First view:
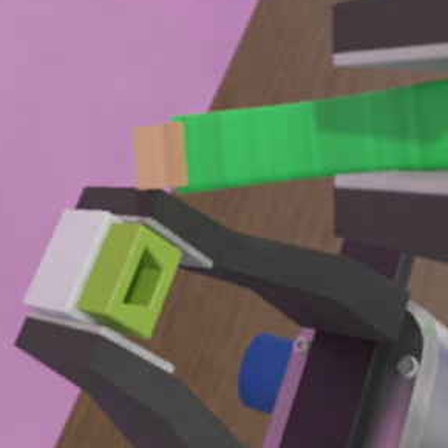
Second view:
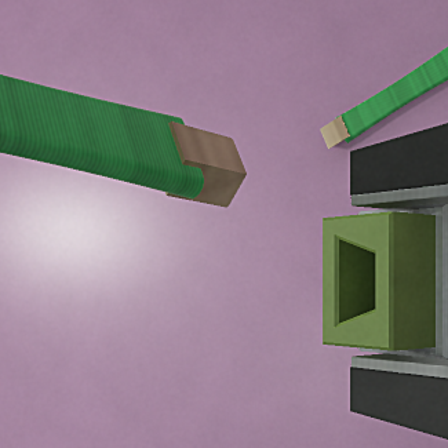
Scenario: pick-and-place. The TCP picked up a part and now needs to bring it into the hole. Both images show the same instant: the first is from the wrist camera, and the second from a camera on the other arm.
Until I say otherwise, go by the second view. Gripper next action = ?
Tilt the part's back end 5° down in the image, pivoting on its tip. Twist it 32° clockwise, as seen from its back end. Shift the part 14 mm down in the image and 18 mm towards the camera. Then push it straight in.
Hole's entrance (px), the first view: (146, 282)
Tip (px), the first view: (144, 158)
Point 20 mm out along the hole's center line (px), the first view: (227, 293)
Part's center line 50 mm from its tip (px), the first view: (420, 127)
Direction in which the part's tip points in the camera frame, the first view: [-0.70, 0.09, 0.71]
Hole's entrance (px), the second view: (354, 281)
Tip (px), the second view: (229, 168)
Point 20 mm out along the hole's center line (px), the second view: (237, 281)
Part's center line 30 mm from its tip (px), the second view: (39, 122)
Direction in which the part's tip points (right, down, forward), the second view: [0.79, 0.09, 0.61]
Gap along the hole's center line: 7 mm
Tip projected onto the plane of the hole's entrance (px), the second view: (267, 172)
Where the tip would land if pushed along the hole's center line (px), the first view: (117, 159)
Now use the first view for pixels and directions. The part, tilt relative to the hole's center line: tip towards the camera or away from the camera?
Towards
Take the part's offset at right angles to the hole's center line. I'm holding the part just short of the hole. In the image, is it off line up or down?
up
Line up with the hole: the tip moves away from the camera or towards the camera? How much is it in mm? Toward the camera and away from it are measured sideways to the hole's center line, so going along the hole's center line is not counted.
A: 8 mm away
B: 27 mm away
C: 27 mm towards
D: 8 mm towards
A
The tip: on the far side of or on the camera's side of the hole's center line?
Camera's side
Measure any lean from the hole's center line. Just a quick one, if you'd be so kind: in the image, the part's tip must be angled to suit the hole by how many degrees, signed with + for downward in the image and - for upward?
-4°
